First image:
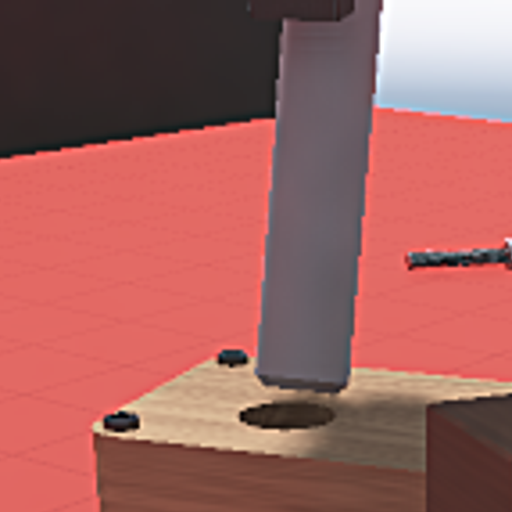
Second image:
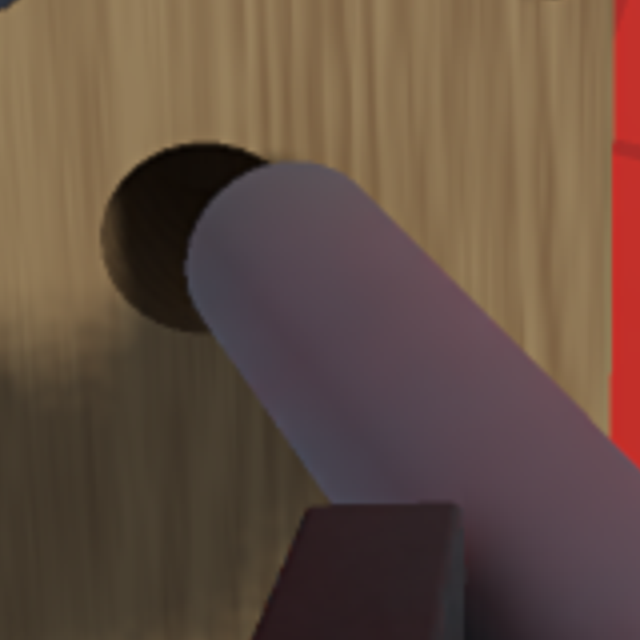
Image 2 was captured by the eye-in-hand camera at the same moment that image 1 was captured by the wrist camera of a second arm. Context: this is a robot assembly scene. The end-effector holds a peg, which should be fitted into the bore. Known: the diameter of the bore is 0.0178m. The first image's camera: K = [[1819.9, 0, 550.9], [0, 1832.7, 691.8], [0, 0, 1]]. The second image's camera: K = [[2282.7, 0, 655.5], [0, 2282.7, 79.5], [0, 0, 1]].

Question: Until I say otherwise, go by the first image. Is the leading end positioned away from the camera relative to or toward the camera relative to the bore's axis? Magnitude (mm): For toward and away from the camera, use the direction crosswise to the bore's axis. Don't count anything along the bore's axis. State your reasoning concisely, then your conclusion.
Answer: The first image: leading end at (301, 390), bore at (287, 415)
The second image: leading end at (279, 249), bore at (205, 239)
Let g be the gap along the axis, d the offset away from the first image's camera, and s the offset to the right in the first image
s ≈ 2.6 mm
In the first image it looks 4.5 mm out along the axis: 0.96 g + 0.28 d = 4.5
In the second image it looks 6.4 mm across the axis (right is positive): 0.85 d + 0.52 s = 6.4
Solving: g = 3.0 mm, d = 5.9 mm
Answer: Away, 5.9 mm
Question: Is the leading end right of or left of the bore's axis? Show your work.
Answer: Leading end at (301, 390), bore at (287, 415)
Gap along the axis ≈ 3.0 mm
Pushed straight in, it lands at (301, 406)
Its miss has a component of 14.6 px right
Scale that way ≈ 5.53 px/mm
Offset = 14.6 / 5.53 = 2.6 mm
Answer: Right
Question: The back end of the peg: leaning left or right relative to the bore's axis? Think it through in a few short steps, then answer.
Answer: Leading end at (301, 390)
50 mm back along its center line: (325, 107)
If it were straight, that would be at (291, 104)
The difference has a component of 34.2 px right
At about 5.74 px/mm, that's 34.2 / 5.74 = 6.0 mm
Its back end leans asin(6.0 / 50) = 7° that way, so its leading end points left
Answer: Right
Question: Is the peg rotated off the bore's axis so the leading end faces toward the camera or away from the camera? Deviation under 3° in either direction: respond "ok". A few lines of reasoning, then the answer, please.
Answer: If it were straight, the peg would be seen about 74° from end-on
It's seen about 90° from end-on
Its back end leans 90 - 74 = 16° away from the camera, so its leading end points toward the camera
Answer: Toward
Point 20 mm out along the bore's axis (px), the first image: (283, 304)
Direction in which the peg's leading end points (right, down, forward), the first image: [-0.11, 0.98, 0.15]
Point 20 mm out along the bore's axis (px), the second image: (195, 329)
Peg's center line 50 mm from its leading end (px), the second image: (490, 501)
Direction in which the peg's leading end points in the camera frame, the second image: [-0.43, -0.28, 0.86]
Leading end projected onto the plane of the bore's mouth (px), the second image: (280, 237)
